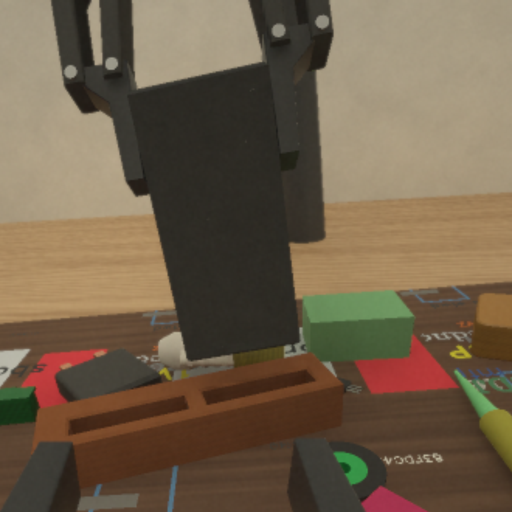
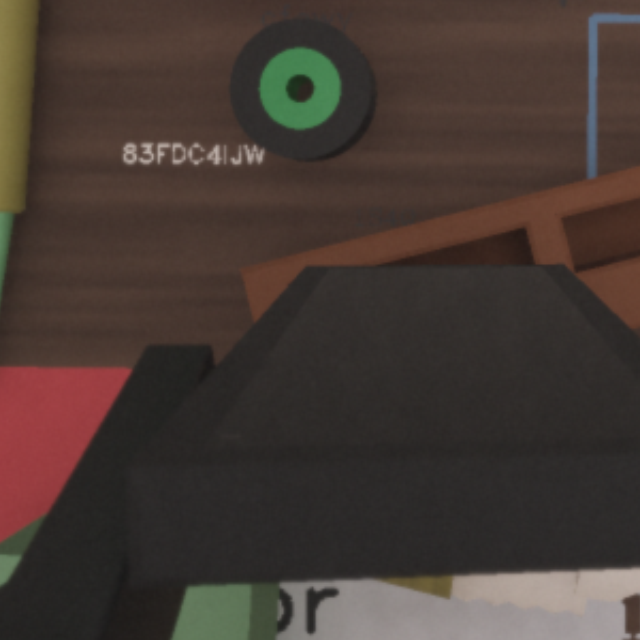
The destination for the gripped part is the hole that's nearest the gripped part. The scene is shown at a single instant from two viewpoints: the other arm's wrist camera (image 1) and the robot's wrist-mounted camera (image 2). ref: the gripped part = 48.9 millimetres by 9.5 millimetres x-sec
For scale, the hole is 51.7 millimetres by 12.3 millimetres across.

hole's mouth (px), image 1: x=258, y=384
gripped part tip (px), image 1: x=243, y=349
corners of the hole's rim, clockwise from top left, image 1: x=201, y=389, x=305, y=367, x=317, y=379, x=207, y=403
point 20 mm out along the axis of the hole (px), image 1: x=256, y=345
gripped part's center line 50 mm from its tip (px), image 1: x=223, y=232
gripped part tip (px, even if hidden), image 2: x=436, y=288
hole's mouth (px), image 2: x=415, y=285
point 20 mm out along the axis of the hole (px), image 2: x=404, y=292
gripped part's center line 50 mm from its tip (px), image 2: x=440, y=353
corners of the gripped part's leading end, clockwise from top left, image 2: x=314, y=272, x=555, y=270, x=555, y=304, x=315, y=307
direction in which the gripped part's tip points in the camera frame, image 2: [-0.09, -0.09, 0.99]
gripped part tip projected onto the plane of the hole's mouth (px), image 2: x=443, y=281
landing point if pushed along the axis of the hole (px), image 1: x=245, y=386
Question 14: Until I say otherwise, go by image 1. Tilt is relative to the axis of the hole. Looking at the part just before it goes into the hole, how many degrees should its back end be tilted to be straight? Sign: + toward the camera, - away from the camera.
+6°
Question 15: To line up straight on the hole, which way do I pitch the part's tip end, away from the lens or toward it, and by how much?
Away from the lens, 6°
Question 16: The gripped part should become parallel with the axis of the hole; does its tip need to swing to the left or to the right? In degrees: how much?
left, 5°
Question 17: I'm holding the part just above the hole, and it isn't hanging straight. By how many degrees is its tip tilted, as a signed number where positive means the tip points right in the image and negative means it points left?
5°
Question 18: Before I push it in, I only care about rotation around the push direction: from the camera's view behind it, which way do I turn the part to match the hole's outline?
Counterclockwise
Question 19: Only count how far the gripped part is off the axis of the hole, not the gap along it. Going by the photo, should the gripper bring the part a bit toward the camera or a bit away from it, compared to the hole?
A bit away from the camera, 1 mm.
